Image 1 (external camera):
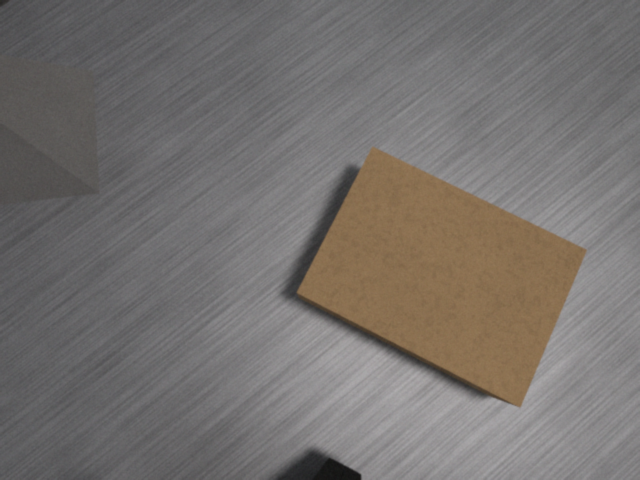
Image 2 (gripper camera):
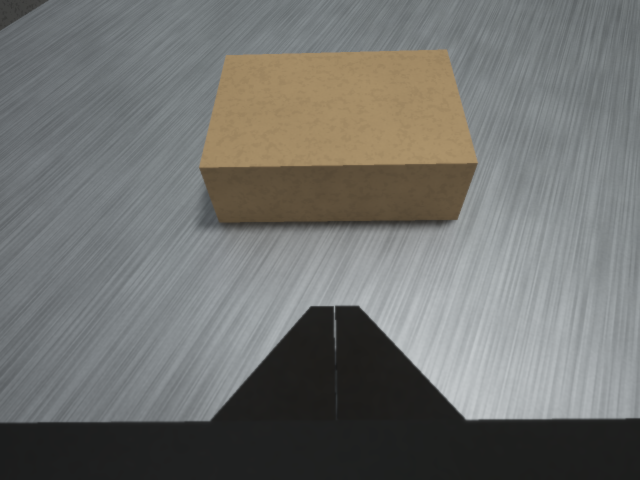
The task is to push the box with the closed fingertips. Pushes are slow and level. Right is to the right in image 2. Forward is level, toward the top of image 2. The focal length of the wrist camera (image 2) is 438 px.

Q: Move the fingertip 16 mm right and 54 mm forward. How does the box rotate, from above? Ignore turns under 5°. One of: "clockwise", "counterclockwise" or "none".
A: counterclockwise

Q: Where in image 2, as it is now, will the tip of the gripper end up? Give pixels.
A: (383, 159)

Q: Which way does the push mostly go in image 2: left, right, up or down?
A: up

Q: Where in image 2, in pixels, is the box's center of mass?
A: (336, 133)
